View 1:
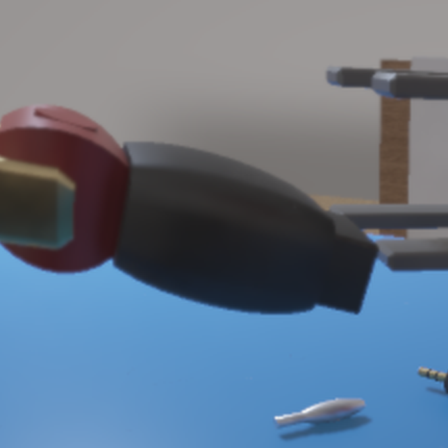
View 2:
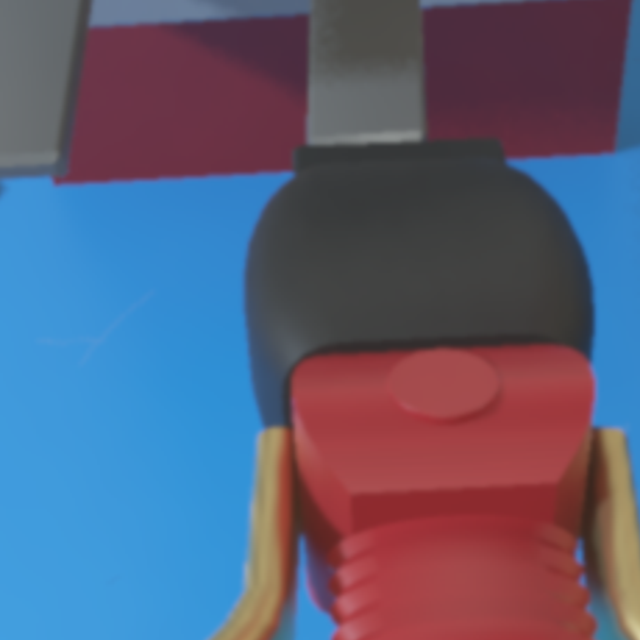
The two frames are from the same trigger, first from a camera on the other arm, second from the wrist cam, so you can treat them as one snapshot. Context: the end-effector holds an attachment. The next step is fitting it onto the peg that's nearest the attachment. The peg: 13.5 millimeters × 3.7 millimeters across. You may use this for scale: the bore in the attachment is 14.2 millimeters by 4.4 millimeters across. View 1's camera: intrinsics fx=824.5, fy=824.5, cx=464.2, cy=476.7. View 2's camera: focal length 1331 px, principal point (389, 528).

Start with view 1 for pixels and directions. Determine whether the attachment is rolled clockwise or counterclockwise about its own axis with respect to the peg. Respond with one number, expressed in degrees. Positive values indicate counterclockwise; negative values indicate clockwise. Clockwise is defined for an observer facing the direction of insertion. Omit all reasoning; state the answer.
-3
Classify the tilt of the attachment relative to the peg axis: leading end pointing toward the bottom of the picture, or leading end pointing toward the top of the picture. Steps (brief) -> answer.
Leading end at (352, 263)
30 mm back along its center line: (187, 220)
If it were straight, that would be at (183, 268)
The difference has a component of 47.5 px toward the top of the picture
At about 6.07 px/mm, that's 47.5 / 6.07 = 7.8 mm
Its tail end leans asin(7.8 / 30) = 15° that way, so its leading end points toward the bottom of the picture
Final answer: Down
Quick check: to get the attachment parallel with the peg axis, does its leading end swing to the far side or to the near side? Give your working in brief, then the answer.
If it were straight, the attachment would be seen about 77° from end-on
It's seen about 70° from end-on
Its tail end leans 77 - 70 = 7° to the near side, so its leading end points to the far side
Final answer: Near side
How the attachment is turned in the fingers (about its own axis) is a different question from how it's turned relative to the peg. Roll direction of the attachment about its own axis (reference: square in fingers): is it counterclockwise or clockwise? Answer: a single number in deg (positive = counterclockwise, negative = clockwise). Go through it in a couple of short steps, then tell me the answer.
Across its leading end, its midline runs from (342, 296) to (362, 229)
Square in the fingers, that would run from (342, 296) to (362, 230)
So it's rolled about 1° counterclockwise
Final answer: 1
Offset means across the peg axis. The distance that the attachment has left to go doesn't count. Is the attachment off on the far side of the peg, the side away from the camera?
No
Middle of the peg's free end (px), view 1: (379, 255)
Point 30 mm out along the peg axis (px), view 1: (218, 259)
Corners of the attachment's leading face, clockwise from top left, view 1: (345, 214), (381, 246), (359, 316), (327, 278)
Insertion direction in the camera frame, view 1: [0.94, -0.11, 0.33]
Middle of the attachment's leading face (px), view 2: (397, 194)
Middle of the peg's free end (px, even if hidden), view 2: (368, 152)
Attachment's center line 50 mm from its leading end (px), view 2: (441, 484)
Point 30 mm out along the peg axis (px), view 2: (371, 361)
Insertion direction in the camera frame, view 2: [-0.02, -0.85, 0.52]
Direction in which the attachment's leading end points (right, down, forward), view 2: [-0.07, -0.67, 0.74]
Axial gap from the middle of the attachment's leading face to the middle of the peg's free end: 6.2 mm
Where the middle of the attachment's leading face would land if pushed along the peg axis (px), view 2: (396, 155)
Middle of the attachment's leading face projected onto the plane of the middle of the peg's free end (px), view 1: (384, 262)
